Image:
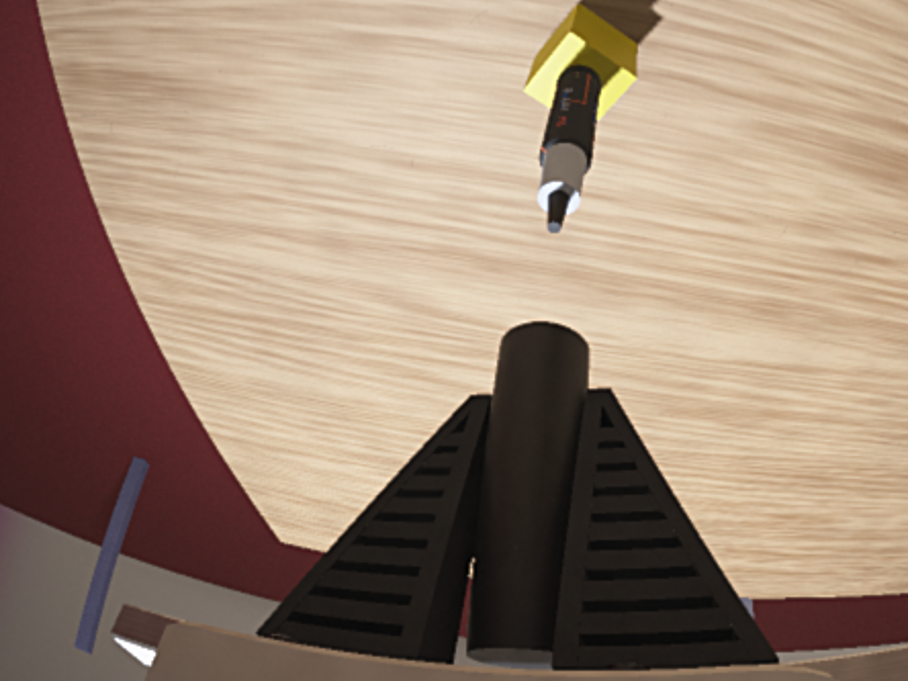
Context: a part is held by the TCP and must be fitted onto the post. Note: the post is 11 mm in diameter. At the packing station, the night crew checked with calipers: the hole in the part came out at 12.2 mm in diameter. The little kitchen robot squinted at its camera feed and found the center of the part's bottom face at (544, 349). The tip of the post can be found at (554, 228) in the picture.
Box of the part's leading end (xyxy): [500, 319, 590, 376]
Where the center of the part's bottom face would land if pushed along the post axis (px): (565, 197)
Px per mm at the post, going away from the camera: 3.4
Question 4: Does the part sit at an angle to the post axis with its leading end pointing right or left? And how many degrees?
1 degree left
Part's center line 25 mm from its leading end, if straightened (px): (530, 485)
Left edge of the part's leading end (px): (499, 344)
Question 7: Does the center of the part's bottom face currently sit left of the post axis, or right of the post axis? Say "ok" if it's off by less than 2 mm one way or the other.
ok
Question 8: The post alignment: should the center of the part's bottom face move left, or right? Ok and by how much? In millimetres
1 mm left
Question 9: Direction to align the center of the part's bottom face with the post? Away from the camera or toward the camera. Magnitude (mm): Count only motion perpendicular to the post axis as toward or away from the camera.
9 mm away
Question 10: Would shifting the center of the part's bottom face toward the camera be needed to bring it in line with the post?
No
